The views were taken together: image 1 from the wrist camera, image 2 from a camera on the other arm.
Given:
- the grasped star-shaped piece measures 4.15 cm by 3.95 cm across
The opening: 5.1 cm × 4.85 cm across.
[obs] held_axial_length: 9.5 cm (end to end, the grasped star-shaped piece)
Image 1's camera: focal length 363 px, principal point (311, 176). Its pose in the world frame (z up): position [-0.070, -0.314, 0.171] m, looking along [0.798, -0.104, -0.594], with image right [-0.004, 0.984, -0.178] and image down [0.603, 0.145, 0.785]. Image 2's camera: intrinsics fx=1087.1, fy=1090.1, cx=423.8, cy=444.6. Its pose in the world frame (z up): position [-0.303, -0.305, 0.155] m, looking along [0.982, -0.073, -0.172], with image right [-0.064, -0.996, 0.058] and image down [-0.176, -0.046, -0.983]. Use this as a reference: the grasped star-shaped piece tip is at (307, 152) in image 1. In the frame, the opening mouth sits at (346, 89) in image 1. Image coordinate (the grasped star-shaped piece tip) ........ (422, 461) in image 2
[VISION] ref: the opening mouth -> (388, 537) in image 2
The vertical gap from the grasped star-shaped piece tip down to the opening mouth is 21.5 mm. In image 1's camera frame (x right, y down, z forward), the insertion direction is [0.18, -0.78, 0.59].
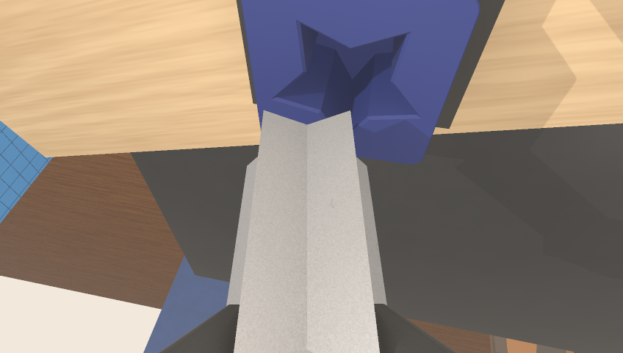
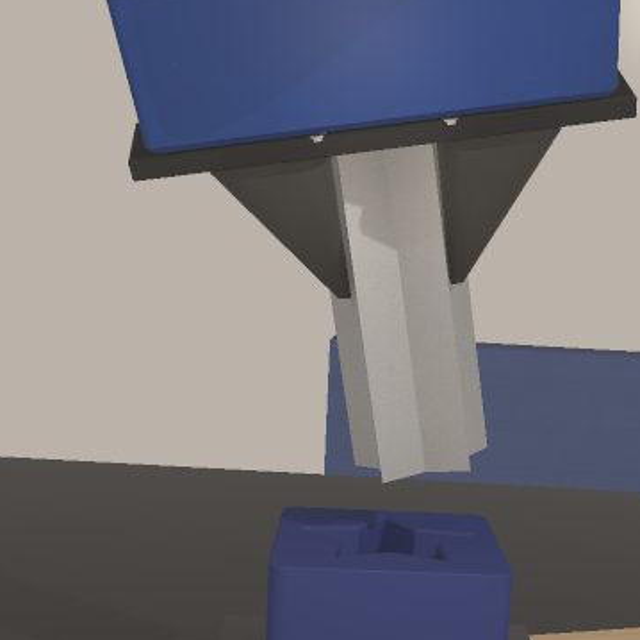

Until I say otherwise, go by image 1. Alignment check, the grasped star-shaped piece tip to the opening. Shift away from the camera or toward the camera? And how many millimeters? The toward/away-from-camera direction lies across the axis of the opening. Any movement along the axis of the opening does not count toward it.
Toward, 12 mm

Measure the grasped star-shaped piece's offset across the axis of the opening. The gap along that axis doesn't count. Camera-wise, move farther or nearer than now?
Nearer

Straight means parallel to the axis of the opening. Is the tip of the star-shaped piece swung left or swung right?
It's swung left.

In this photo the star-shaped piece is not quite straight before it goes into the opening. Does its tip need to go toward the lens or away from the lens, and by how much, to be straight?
Toward the lens, 5°

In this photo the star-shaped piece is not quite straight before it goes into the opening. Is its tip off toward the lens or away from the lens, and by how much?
Away from the lens, 5°

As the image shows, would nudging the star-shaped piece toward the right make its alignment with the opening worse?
No

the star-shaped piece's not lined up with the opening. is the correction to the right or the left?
to the right

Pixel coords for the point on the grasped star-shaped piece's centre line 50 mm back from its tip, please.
(306, 299)

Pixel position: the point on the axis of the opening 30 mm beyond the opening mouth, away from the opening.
(334, 155)

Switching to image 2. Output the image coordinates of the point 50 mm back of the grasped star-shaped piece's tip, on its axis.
(401, 297)

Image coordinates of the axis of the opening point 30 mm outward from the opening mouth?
(393, 438)

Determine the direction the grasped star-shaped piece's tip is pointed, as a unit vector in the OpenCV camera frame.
[0.12, 0.96, 0.25]

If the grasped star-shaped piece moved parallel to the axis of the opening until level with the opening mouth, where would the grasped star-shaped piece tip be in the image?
(418, 530)

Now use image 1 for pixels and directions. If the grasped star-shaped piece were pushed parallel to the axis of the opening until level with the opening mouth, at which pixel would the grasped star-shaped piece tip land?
(317, 108)
